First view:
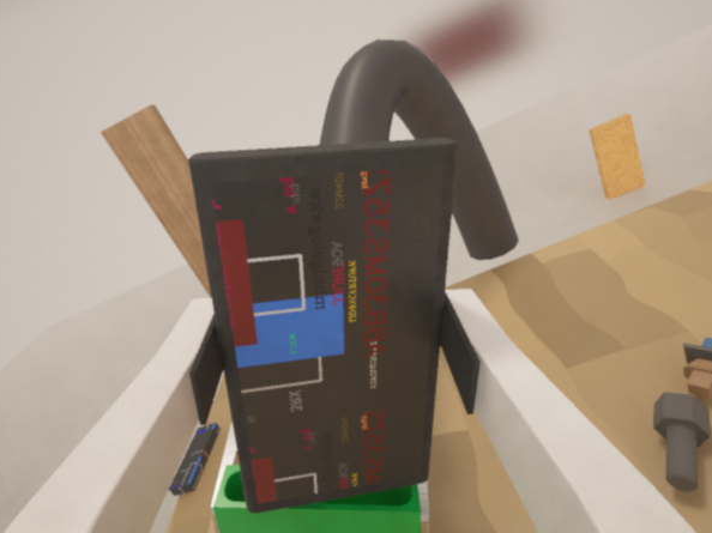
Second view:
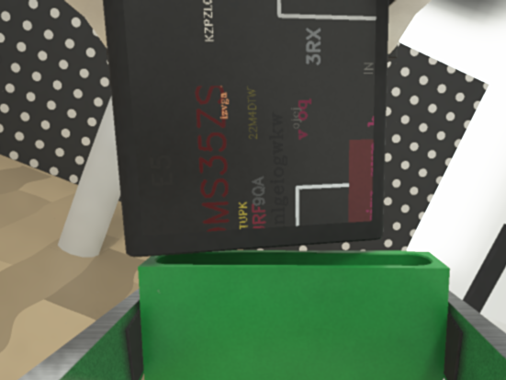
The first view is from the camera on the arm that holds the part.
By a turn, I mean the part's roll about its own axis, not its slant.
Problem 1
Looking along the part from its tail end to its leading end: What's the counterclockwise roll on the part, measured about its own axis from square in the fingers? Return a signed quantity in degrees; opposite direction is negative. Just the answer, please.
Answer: +8
